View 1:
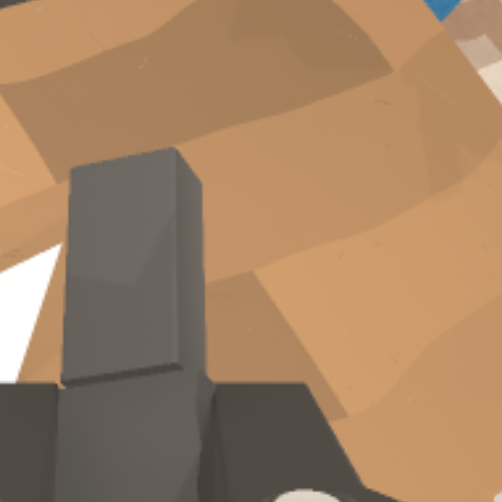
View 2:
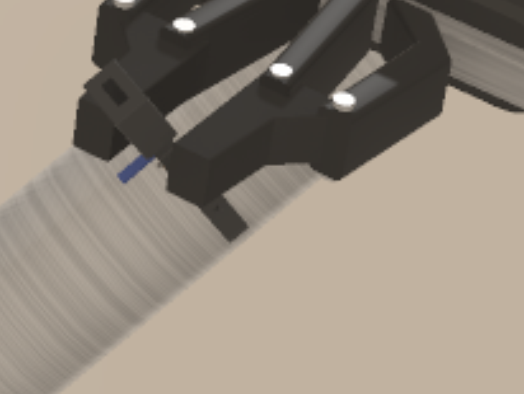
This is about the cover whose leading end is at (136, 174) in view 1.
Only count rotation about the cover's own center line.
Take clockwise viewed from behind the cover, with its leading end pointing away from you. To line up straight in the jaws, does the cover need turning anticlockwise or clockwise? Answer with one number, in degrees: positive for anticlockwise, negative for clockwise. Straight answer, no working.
-22
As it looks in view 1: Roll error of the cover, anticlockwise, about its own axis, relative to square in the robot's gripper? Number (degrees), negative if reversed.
22
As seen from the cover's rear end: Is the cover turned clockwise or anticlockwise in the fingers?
anticlockwise
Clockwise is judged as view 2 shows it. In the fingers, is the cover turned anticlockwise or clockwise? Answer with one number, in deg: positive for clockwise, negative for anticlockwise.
22
